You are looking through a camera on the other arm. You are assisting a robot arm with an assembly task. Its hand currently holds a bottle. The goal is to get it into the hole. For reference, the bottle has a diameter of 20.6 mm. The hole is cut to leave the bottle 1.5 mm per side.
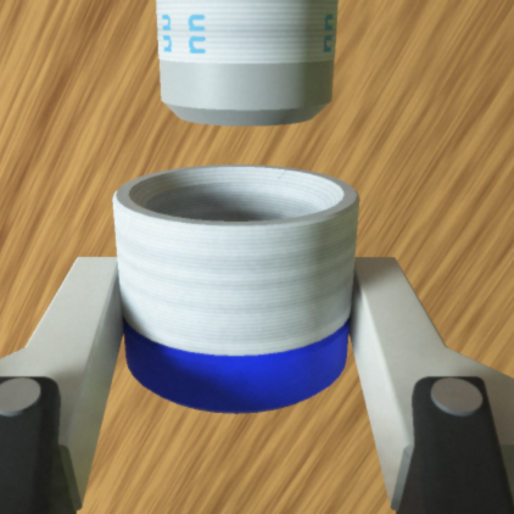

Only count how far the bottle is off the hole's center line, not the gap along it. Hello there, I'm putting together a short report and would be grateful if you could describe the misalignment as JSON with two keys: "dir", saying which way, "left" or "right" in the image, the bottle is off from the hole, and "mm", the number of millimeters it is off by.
{"dir": "right", "mm": 1.2}
